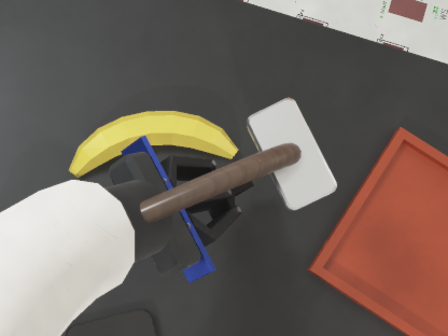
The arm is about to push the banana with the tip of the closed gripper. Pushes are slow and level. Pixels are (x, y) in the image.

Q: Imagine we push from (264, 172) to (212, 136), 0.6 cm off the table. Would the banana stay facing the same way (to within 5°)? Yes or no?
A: No
